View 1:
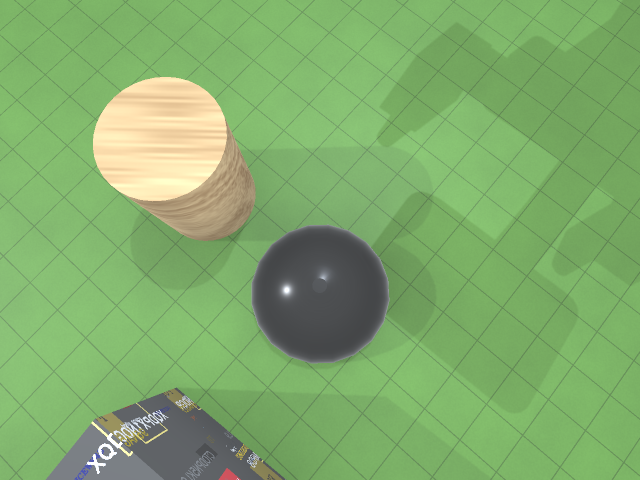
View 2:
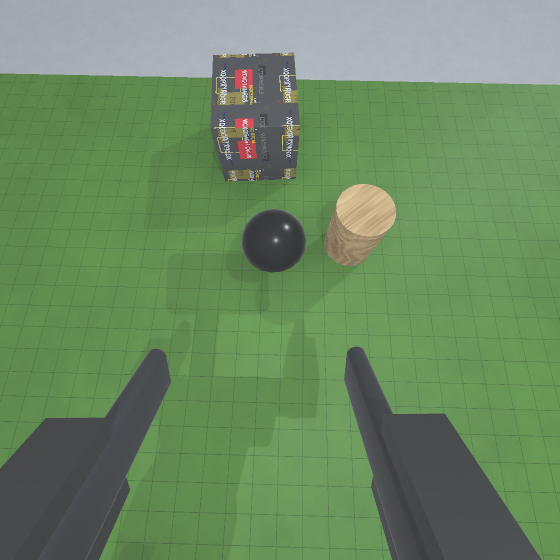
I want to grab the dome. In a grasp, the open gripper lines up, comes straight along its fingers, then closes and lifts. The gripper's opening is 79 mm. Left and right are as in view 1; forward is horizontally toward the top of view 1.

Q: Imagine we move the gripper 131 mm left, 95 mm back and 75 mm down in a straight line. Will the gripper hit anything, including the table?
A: Yes
